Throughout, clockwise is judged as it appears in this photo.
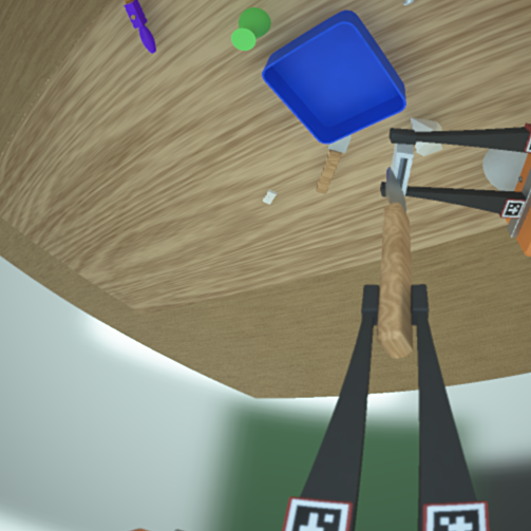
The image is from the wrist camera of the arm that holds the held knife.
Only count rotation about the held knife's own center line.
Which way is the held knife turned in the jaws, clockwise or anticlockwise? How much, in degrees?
anticlockwise, 23 deg
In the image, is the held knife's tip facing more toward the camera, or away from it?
away
